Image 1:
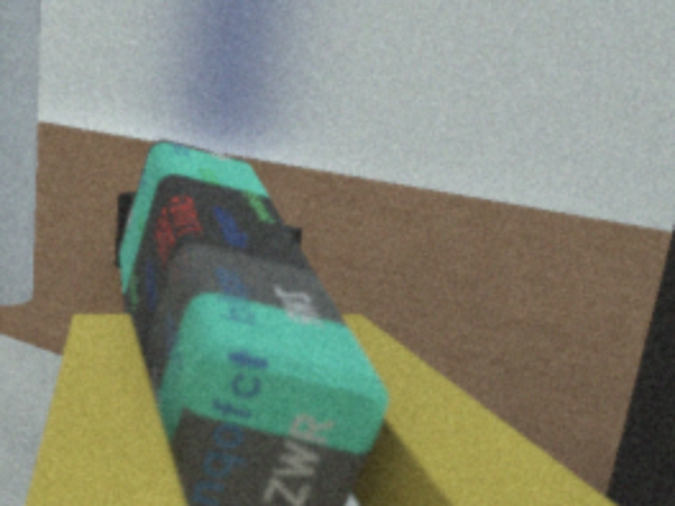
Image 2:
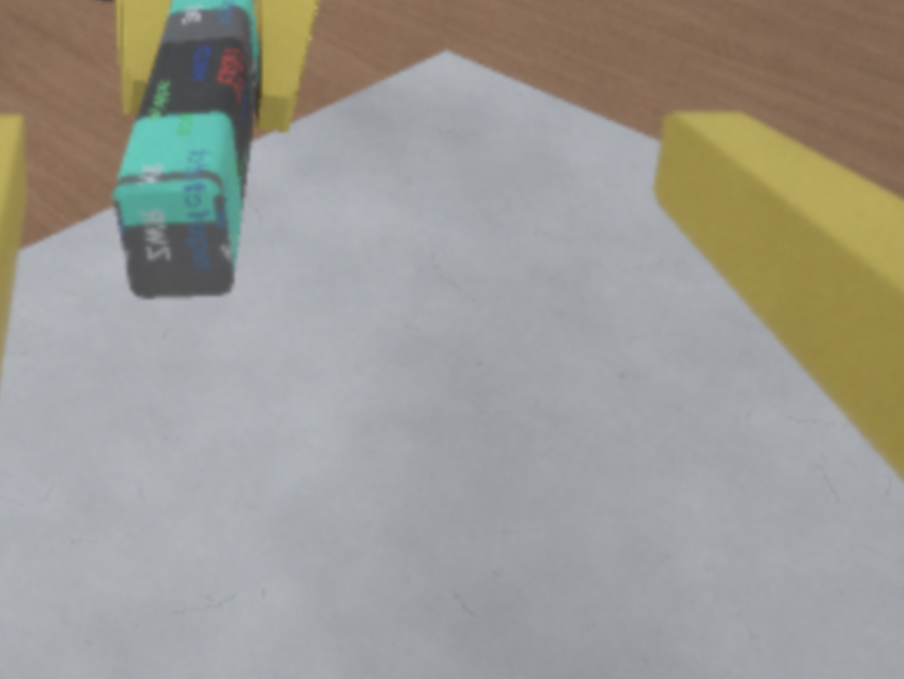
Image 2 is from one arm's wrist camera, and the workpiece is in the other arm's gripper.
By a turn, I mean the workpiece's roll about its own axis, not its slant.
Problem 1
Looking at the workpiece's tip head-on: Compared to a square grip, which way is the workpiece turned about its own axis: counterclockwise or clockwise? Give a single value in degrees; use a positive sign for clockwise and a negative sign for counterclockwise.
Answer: -14
